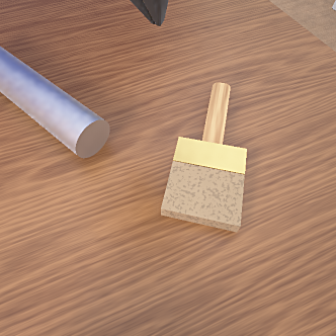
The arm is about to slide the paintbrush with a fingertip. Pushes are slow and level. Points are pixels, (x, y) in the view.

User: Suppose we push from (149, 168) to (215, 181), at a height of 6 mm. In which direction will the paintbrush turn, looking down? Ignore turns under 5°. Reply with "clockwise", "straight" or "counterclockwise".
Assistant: counterclockwise
